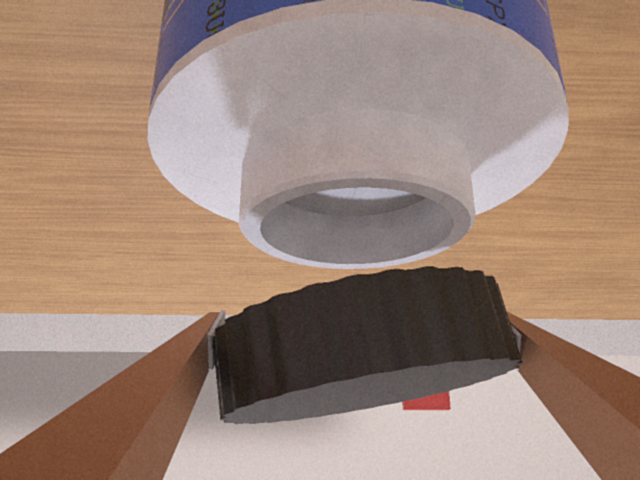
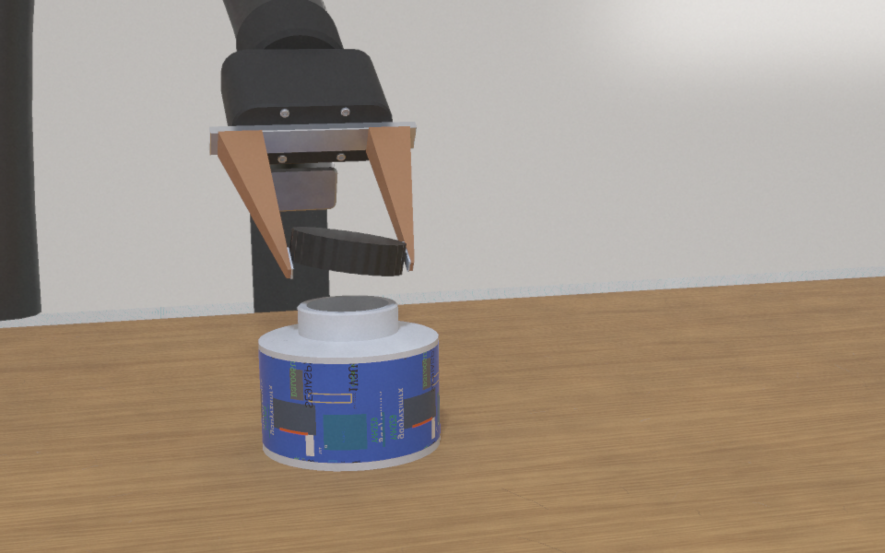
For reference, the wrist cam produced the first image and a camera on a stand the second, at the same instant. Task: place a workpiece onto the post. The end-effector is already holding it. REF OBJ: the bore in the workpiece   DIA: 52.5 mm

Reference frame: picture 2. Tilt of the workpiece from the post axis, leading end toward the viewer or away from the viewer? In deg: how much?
toward, 2°
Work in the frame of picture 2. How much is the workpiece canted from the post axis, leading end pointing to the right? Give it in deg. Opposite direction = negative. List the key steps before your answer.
Leading end at (345, 266)
10 mm back along its center line: (348, 246)
If it were straight, that would be at (344, 246)
The difference has a component of 3.3 px to the right
At about 2.01 px/mm, that's 3.3 / 2.01 = 1.6 mm
Its rear end leans asin(1.6 / 10) = 9° that way, so its leading end points to the left
Answer: -9
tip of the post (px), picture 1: (355, 232)
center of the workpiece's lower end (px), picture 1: (355, 318)
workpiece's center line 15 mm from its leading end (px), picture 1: (370, 393)
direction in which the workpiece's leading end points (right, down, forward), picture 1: [-0.17, -0.91, 0.38]
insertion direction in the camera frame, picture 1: [0.00, -0.93, 0.38]
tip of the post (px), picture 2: (347, 303)
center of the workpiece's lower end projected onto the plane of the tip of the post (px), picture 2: (346, 303)
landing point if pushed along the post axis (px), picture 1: (353, 231)
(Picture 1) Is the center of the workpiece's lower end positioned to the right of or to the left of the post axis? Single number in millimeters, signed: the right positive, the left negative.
-0.6
